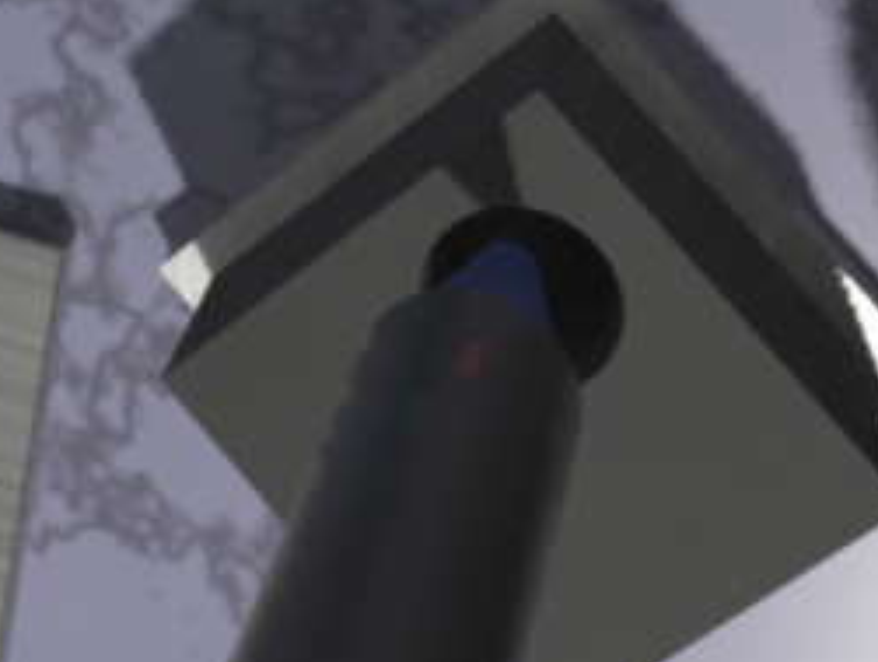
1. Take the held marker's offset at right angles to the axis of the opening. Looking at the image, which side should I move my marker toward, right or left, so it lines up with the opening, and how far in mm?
Right, 1.3 mm

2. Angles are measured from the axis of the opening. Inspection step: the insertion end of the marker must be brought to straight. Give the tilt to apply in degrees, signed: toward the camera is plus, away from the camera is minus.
-3.5°

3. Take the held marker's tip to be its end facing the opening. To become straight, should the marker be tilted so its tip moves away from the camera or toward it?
It should be tilted so its tip moves away from the camera.

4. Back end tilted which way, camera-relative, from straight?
Away from the camera.

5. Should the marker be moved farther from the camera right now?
Yes

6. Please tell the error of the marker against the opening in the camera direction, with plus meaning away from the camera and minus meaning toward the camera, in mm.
-7.0 mm

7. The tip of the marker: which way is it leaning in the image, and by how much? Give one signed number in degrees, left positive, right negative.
-3.5°

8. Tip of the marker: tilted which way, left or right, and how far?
3.5° to the right

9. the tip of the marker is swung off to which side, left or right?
right
